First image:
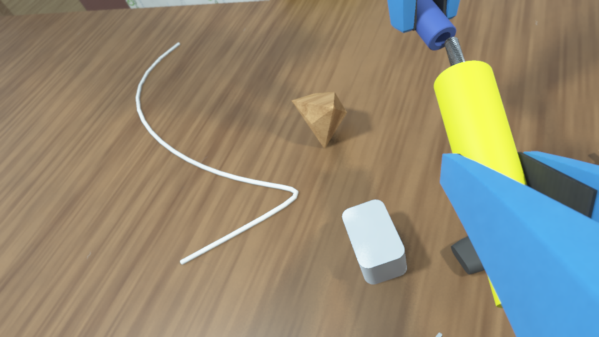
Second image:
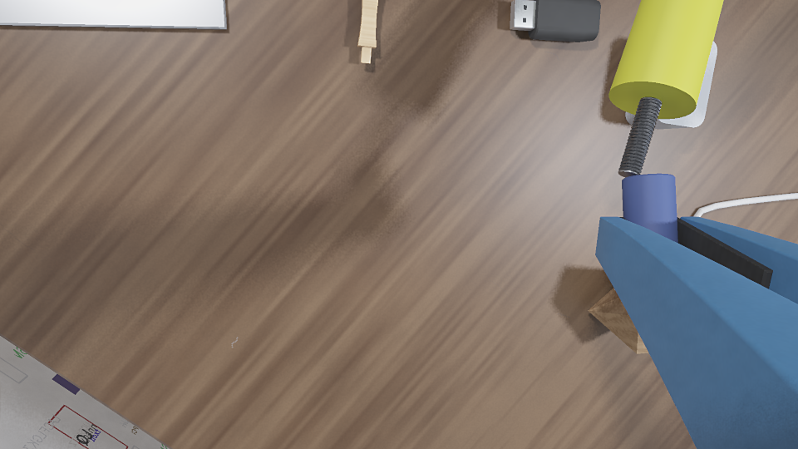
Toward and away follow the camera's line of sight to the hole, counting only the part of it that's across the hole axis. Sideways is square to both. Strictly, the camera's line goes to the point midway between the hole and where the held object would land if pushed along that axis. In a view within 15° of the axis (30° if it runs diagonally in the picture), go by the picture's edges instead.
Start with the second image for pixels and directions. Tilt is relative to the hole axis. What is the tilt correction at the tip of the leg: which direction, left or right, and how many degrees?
Right, 17°

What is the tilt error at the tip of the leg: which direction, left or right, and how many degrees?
Left, 17°

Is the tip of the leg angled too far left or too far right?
Too far left

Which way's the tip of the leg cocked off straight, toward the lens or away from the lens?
Toward

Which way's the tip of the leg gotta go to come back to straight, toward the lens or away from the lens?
Away

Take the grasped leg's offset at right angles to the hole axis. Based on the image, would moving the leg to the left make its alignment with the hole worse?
Yes

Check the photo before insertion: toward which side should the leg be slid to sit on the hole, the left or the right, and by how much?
The right, 4.7 mm

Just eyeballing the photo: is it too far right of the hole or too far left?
It's too far left.
